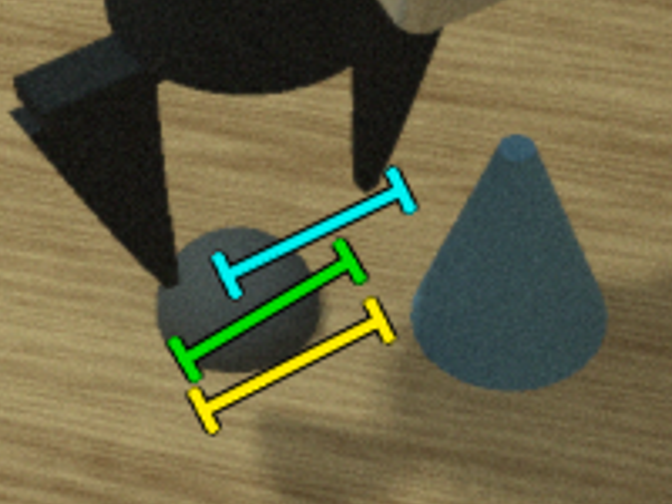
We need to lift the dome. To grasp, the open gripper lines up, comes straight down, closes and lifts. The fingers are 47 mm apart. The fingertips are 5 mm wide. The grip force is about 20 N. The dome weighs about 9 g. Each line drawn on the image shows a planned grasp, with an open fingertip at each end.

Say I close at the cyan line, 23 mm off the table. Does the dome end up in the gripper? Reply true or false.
false
